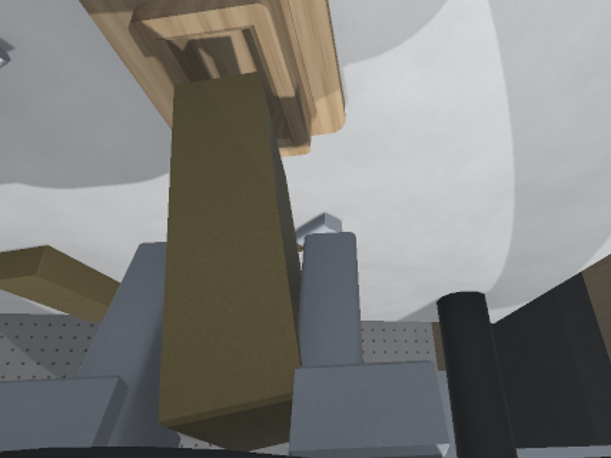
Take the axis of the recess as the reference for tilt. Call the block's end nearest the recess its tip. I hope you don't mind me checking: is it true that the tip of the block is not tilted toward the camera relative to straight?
Yes
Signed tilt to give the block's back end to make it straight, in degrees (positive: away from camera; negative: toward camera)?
+8.8°
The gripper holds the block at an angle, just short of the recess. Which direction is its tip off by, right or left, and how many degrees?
Left, 7.0 degrees
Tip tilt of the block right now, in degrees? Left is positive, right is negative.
+7.0°
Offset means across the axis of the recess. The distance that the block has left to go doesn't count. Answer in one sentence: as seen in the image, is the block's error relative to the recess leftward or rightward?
Its error is rightward.
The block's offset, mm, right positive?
2 mm
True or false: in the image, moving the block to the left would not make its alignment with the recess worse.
True
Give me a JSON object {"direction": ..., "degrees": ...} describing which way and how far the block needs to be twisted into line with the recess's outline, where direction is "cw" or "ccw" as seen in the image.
{"direction": "ccw", "degrees": 4.8}
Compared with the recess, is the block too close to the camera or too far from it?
Too far
